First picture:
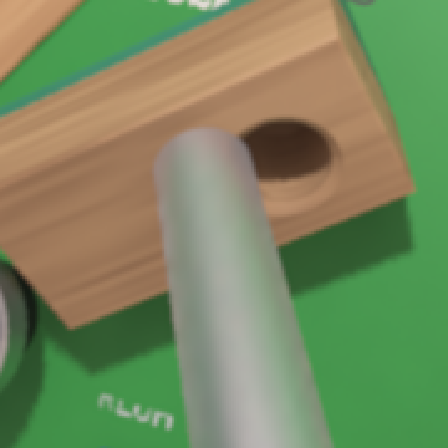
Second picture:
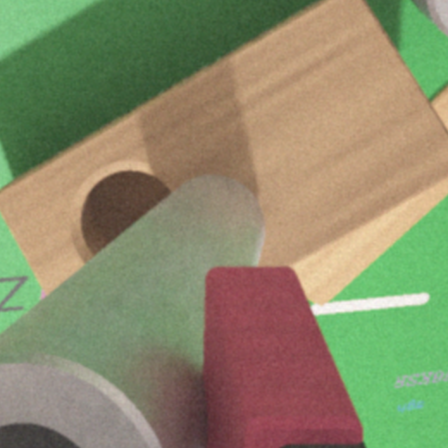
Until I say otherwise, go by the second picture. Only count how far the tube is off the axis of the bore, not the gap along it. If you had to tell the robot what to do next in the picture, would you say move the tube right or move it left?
I'd say move it left.
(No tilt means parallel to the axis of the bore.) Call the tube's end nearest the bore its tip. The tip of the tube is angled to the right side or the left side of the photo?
It is angled to the right side.
